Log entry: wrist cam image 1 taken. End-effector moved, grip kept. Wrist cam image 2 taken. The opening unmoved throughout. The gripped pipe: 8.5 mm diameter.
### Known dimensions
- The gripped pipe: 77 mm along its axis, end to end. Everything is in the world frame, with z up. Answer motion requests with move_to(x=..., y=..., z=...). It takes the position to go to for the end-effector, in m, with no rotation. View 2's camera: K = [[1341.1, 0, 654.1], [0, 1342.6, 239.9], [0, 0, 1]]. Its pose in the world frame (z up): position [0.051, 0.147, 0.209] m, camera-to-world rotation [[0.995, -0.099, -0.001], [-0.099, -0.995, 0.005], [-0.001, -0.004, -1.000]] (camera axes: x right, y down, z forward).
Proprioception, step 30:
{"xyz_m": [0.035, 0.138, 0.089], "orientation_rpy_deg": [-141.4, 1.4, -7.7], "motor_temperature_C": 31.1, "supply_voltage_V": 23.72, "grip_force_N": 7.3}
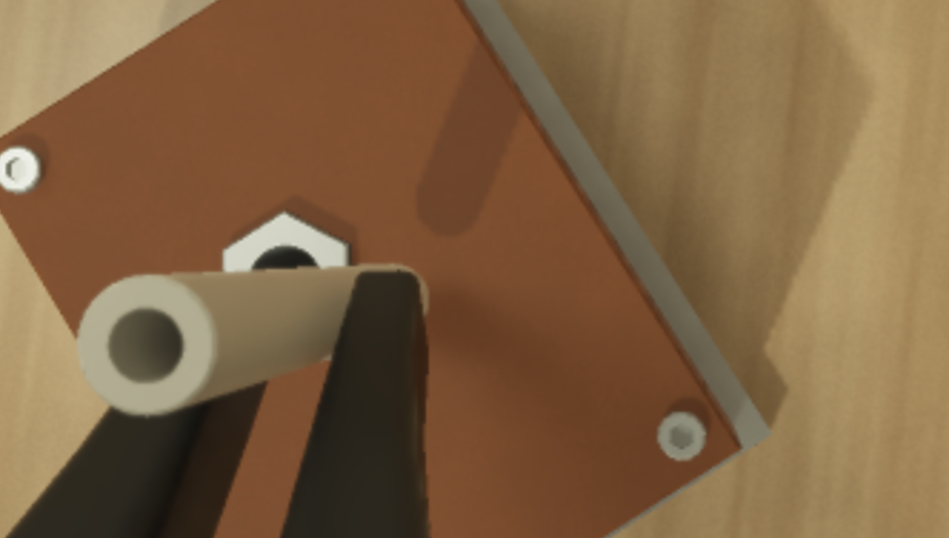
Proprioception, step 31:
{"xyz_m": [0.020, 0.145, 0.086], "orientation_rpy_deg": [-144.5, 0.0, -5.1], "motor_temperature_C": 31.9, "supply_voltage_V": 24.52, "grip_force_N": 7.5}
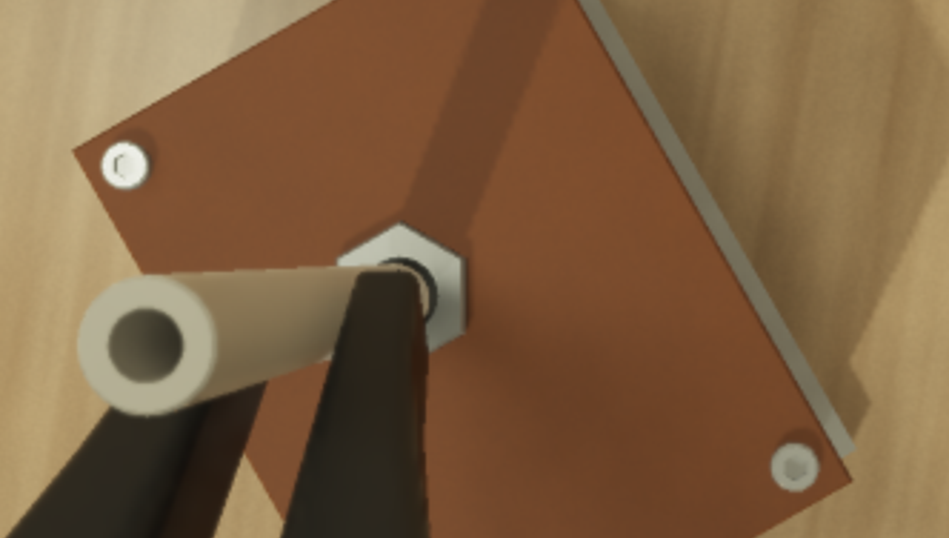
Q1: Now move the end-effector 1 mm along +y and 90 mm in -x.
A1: move_to(x=-0.070, y=0.146, z=0.086)

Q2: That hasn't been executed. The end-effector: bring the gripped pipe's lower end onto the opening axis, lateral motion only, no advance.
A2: move_to(x=0.020, y=0.145, z=0.086)
